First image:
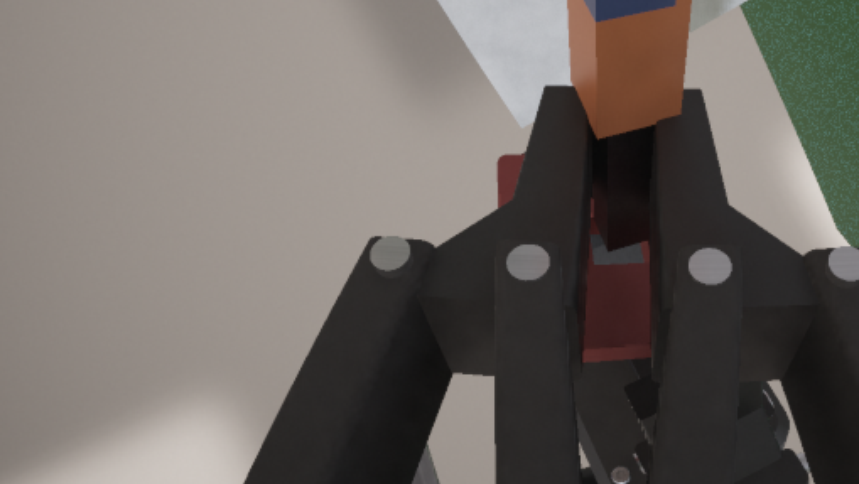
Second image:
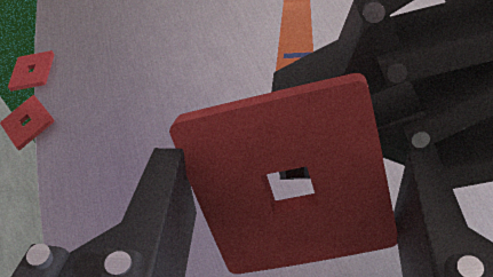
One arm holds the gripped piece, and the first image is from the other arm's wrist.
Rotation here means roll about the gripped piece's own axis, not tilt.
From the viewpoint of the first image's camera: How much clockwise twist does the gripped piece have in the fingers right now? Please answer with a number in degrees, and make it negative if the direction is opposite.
15
